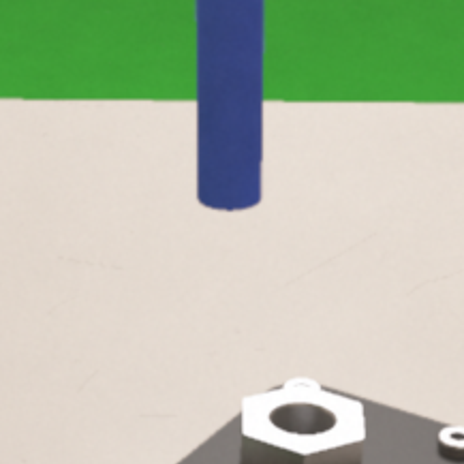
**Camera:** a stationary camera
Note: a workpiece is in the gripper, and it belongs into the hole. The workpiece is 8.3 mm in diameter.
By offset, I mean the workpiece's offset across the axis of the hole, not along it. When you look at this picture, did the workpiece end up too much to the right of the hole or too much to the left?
left
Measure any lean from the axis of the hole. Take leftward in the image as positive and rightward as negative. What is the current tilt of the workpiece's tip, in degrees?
-2°
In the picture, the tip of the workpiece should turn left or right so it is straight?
left
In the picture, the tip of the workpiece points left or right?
right
